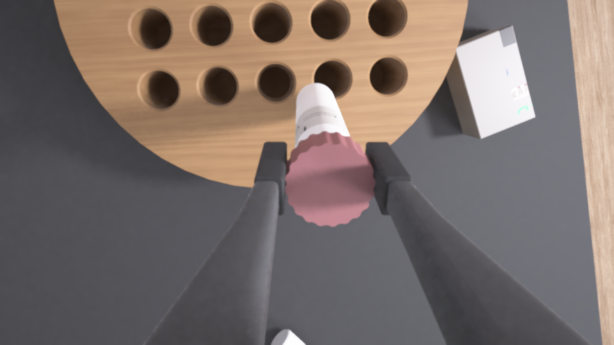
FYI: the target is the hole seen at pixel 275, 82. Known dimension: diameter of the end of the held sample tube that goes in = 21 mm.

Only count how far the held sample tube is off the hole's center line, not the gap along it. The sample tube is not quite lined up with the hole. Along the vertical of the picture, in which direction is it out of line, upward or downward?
Downward
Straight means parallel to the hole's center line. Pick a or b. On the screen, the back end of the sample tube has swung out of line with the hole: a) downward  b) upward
a
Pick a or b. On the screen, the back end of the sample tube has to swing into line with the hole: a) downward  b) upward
b
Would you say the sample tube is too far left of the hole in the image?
No
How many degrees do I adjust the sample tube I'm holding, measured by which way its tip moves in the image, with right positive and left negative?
-3.7°
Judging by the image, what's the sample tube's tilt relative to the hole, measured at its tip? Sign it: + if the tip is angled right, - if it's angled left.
3.7°
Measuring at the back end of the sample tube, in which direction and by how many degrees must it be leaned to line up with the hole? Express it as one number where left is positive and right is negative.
-3.7°
